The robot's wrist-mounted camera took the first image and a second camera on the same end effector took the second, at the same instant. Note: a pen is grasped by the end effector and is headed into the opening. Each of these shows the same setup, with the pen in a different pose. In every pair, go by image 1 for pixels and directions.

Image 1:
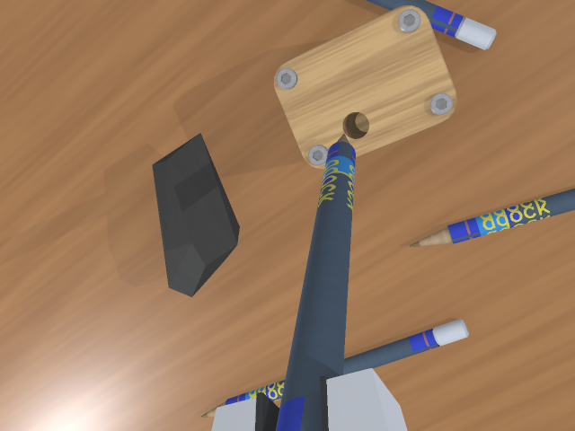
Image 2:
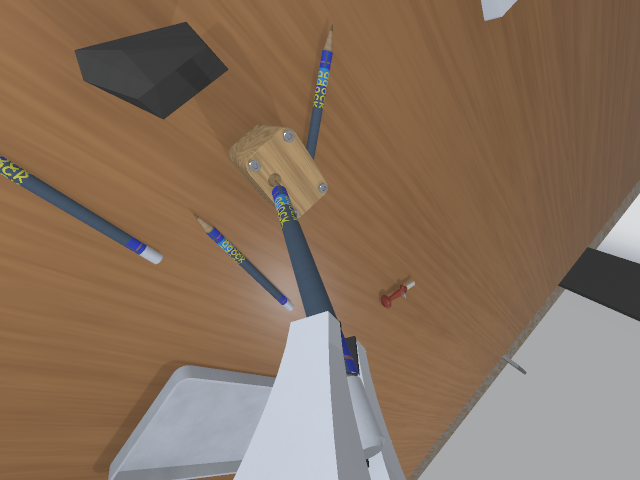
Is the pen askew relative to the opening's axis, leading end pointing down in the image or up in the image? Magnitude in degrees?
Up, 15 degrees
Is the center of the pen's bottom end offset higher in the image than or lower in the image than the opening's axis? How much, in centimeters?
Lower, 0.25 cm
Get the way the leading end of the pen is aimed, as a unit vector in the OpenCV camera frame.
[0.13, -0.46, 0.88]

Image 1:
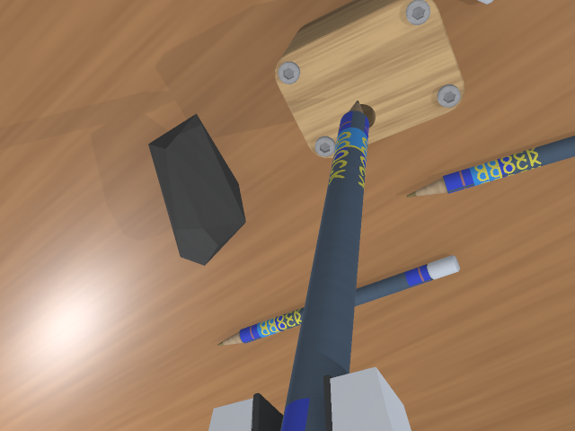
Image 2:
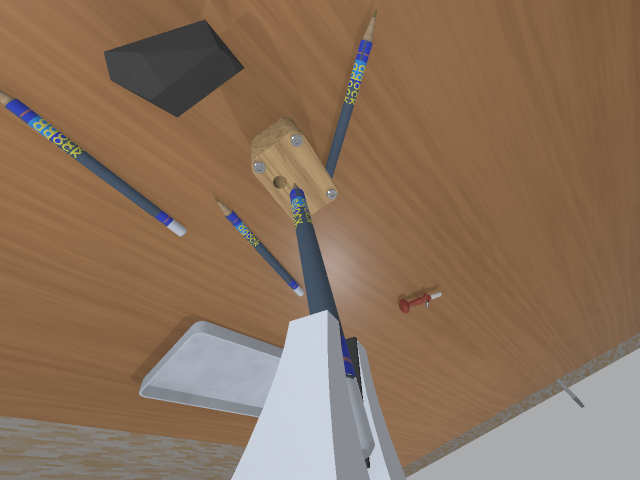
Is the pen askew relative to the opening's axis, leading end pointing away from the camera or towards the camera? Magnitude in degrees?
Towards, 3 degrees
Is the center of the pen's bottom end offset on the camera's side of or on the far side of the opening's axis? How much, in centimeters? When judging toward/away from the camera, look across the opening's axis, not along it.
Camera's side, 0.81 cm
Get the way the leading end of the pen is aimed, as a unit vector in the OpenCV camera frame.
[0.16, -0.54, 0.83]
